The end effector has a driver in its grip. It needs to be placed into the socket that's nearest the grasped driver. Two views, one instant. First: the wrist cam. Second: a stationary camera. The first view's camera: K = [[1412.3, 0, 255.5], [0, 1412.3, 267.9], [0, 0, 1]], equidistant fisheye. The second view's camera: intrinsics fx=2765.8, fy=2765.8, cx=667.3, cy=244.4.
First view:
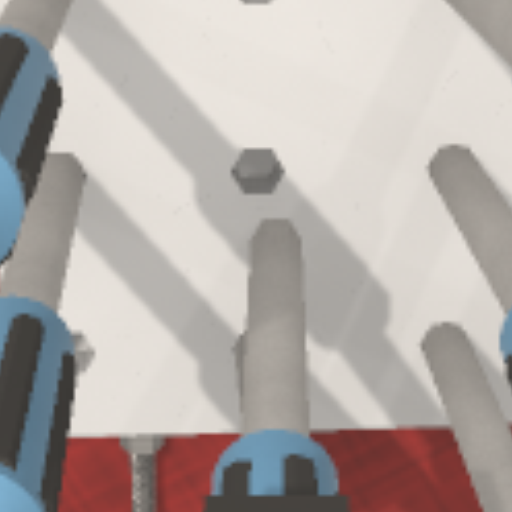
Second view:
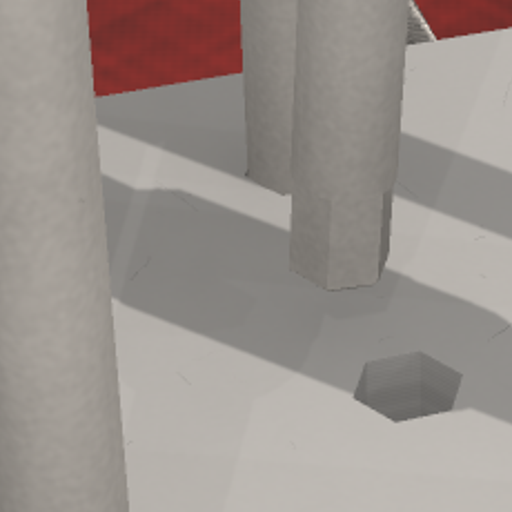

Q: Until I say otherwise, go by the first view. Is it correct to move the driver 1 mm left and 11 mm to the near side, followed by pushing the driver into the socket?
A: No. Tilt the driver's back end 4° right, pivoting on its tip. Then make that move, and slide it straight in.
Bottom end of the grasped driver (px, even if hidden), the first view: (276, 238)
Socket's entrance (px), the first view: (257, 171)
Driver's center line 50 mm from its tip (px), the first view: (275, 357)
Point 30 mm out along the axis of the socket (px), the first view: (268, 227)
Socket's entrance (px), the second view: (408, 386)
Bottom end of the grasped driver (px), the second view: (338, 266)
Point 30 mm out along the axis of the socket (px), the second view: (406, 97)
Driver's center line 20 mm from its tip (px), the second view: (349, 72)
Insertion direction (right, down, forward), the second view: [-0.05, 0.81, 0.59]
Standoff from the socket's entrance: 6 mm
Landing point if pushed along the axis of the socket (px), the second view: (340, 320)
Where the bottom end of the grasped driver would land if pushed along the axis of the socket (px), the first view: (273, 227)
